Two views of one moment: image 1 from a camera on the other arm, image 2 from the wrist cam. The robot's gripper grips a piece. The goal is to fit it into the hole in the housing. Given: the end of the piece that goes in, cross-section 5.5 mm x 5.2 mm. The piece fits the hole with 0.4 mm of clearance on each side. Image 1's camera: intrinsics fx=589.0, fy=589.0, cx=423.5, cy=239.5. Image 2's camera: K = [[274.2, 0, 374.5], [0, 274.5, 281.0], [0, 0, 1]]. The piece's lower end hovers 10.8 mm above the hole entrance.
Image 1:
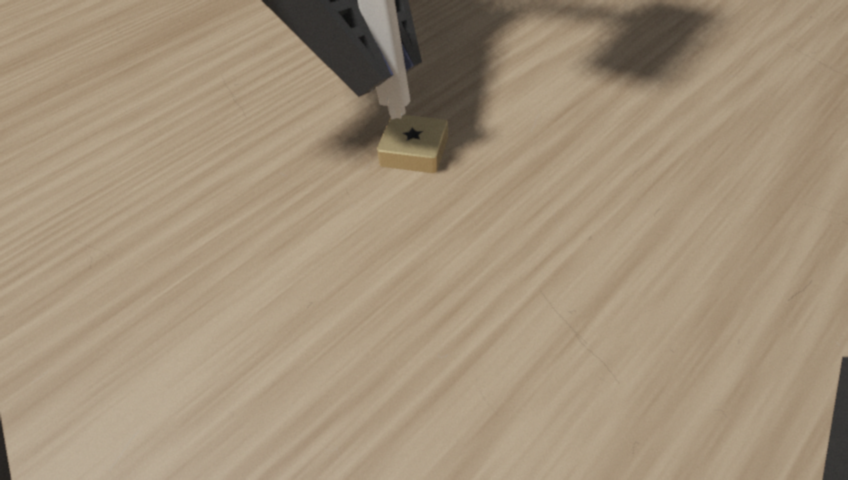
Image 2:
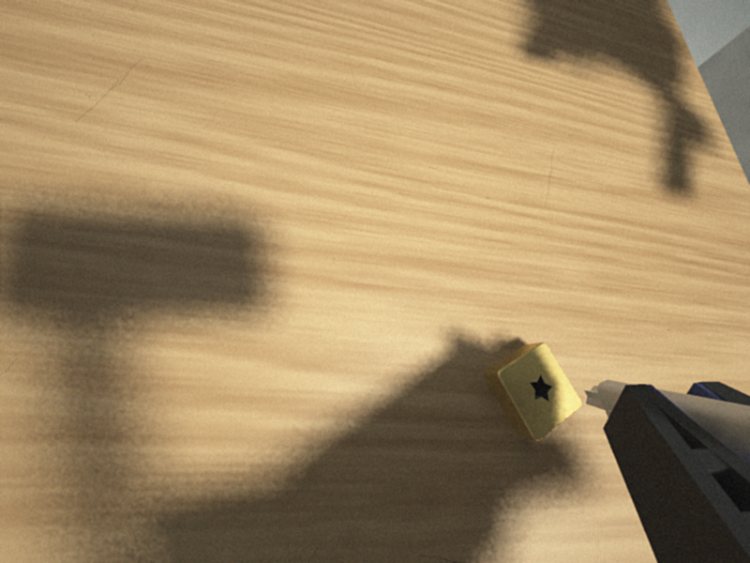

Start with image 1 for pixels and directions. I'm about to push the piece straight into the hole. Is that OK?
Not yet. Tilt the piece's rear end 4° right and 8° to the near side, pivoting on its tip. Roll it 8° counterclockwise, as seen from its rear end. Shift the piece 5 mm right and 3 mm to the far side. Then slide it straight in.
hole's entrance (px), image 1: [412, 134]
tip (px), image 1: [397, 115]
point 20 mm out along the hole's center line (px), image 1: [408, 85]
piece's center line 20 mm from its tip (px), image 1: [386, 57]
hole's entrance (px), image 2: [541, 388]
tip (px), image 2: [592, 396]
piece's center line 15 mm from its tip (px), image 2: [661, 415]
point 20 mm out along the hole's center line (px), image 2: [610, 395]
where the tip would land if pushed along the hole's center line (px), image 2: [557, 392]
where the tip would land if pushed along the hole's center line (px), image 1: [400, 140]
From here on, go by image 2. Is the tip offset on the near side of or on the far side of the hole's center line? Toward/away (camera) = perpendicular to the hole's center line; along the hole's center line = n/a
far side
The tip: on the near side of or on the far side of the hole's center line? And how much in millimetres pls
far side, 5 mm
